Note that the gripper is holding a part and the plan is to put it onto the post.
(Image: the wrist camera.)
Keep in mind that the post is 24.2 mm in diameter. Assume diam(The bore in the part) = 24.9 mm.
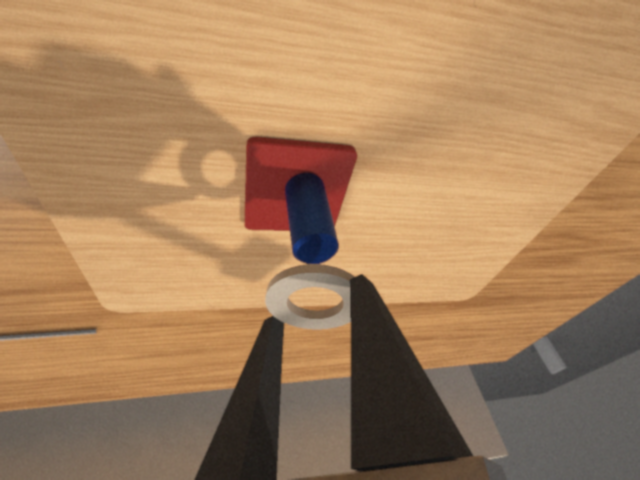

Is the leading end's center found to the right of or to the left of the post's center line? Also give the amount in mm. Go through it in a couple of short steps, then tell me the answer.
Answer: Leading end at [315, 295], post at [316, 252]
Gap along the axis ≈ 25.8 mm
Pushed straight on, it lands at [308, 250]
Its miss has a component of 7.7 px to the left
Scale that way ≈ 1.99 px/mm
Offset = 7.7 / 1.99 = 3.9 mm
So: 3.9 mm left
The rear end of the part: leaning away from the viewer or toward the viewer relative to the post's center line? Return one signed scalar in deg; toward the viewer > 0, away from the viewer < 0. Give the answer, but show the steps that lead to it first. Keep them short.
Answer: Leading end at [315, 295]
10 mm back along its center line: [314, 314]
If it were straight, that would be at [318, 315]
The difference has a component of 0.9 px toward the viewer
At about 1.11 px/mm, that's 0.9 / 1.11 = 0.8 mm
Its rear end leans asin(0.8 / 10) = 5° that way, so its leading end points away from the viewer
So: 5
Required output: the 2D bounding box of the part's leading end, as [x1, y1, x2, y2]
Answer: [266, 263, 364, 320]
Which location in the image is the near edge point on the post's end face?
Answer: [314, 239]
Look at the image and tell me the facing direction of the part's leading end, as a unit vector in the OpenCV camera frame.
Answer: [0.02, -0.71, 0.70]
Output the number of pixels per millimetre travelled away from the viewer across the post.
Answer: 1.2
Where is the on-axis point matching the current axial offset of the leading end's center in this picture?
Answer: [324, 296]
